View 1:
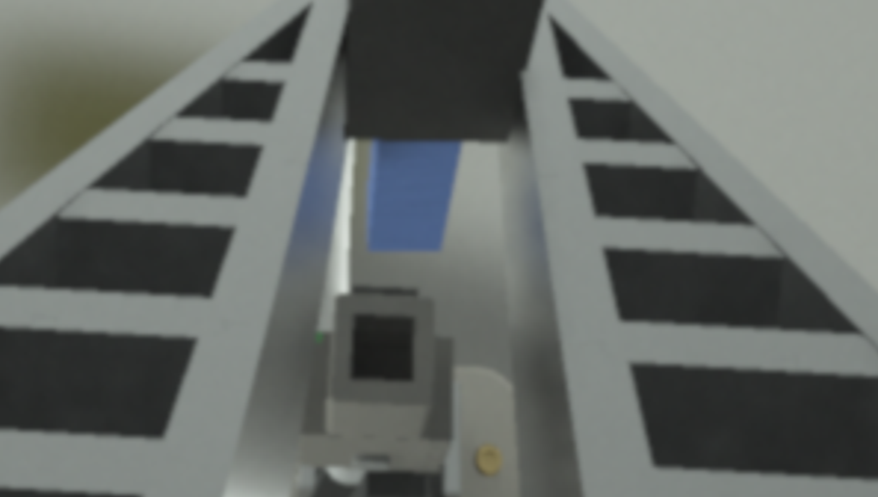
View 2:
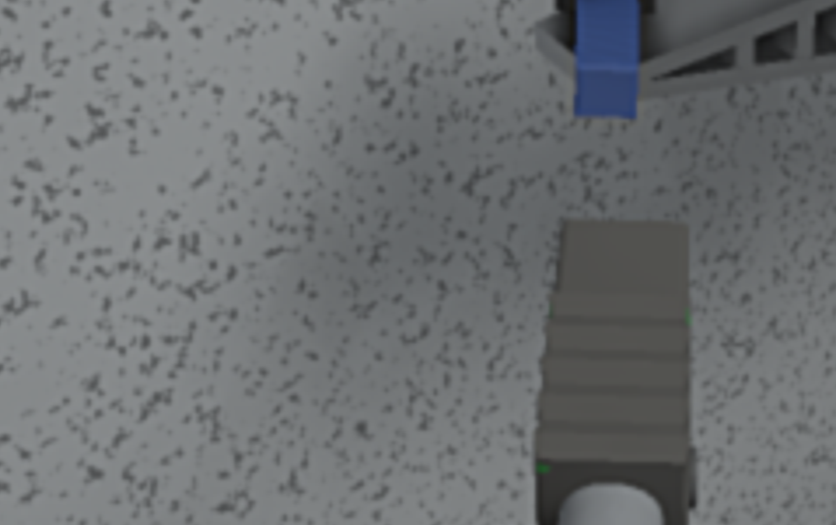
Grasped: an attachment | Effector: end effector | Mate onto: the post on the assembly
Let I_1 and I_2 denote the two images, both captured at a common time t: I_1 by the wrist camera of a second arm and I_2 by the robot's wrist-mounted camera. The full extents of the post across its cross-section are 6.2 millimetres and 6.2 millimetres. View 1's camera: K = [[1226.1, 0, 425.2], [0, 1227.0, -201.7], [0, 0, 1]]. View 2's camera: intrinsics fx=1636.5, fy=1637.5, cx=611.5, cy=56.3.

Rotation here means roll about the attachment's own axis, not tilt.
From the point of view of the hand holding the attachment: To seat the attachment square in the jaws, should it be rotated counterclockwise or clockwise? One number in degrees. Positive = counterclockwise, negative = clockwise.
0
